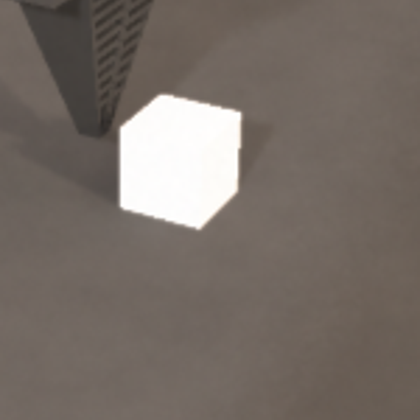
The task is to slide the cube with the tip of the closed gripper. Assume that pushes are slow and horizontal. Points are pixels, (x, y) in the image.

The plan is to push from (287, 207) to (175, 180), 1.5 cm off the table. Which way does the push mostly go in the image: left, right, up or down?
left

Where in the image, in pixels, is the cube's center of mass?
(180, 160)

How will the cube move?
It slides, and turns clockwise by about 25° (seen from above).
